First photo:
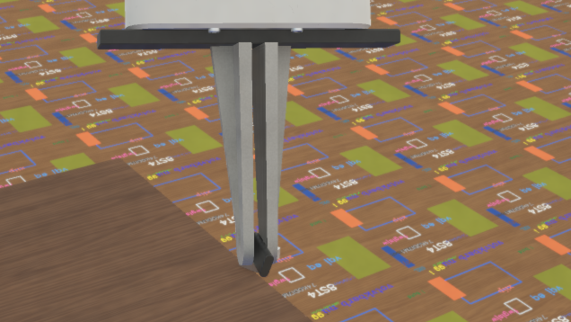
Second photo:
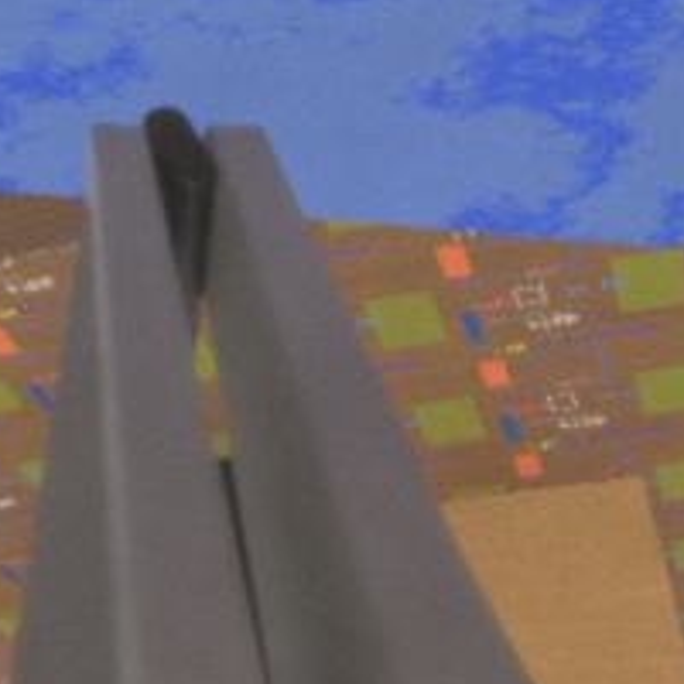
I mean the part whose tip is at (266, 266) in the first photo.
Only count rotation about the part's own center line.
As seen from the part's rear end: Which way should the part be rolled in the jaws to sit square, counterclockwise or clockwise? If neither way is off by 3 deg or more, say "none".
Clockwise

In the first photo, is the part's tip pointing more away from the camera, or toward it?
Toward

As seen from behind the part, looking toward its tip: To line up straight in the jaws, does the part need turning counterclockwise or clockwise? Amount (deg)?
Clockwise, 18.4 deg

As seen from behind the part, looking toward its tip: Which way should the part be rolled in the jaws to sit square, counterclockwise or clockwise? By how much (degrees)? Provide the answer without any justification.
Clockwise, 18.4 deg

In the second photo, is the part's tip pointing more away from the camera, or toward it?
Away
